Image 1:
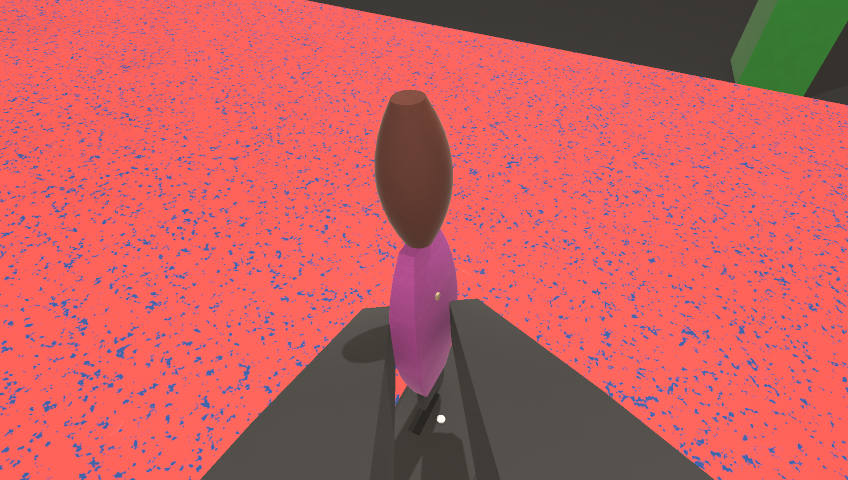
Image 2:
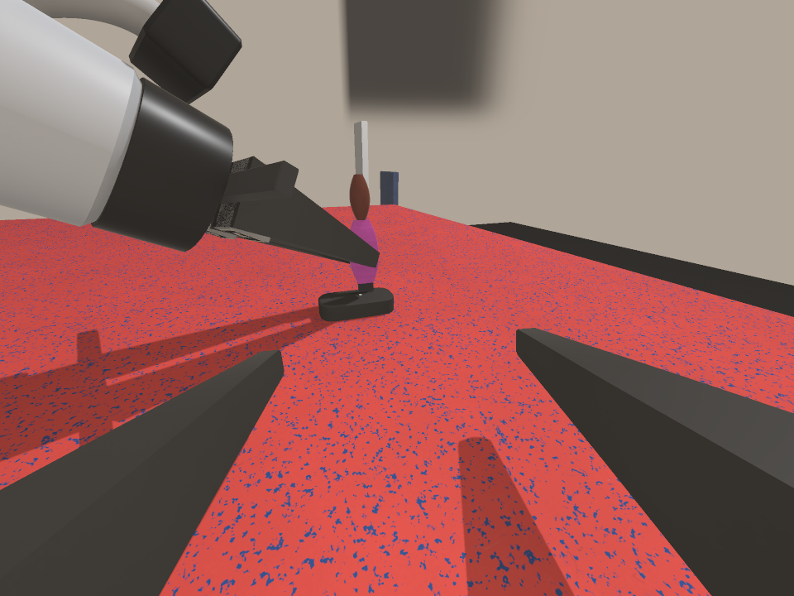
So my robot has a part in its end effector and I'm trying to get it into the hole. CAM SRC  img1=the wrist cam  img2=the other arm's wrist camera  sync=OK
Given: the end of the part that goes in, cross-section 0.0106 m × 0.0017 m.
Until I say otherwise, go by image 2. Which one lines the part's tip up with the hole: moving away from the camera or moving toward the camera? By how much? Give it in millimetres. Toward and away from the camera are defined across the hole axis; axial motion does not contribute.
Toward, 2 mm
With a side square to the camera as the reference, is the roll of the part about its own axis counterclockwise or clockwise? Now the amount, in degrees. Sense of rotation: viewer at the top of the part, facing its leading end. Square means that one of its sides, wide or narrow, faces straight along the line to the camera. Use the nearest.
Can't tell exactly from this view: probably between 7° counterclockwise and 38° counterclockwise. A closer look or another angle would help.
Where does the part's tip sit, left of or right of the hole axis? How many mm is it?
Right, 5 mm
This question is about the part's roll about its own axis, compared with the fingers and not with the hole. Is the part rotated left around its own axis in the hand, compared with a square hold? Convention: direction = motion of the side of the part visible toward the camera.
Yes
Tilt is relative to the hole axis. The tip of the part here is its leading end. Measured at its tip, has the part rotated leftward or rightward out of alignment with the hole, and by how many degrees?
Rightward, 2°
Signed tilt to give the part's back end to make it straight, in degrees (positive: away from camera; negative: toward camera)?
-7°
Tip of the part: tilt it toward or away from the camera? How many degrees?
Away, 7°
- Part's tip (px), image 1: (431, 392)
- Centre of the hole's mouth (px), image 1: (424, 411)
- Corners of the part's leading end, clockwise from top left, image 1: (437, 375), (443, 378), (425, 410), (419, 407)
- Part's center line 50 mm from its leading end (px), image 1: (418, 230)
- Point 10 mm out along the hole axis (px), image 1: (427, 388)
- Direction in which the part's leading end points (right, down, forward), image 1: [0.06, 0.78, 0.62]
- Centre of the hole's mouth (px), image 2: (358, 292)
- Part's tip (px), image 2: (366, 291)
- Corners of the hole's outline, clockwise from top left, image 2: (349, 292), (366, 291), (367, 292), (350, 294)
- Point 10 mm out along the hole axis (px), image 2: (358, 279)
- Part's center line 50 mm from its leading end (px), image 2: (361, 217)
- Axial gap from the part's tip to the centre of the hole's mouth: 0 mm
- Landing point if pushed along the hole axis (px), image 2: (366, 291)
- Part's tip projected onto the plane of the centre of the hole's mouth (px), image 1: (431, 393)
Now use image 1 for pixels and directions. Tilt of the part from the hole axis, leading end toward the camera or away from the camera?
Toward
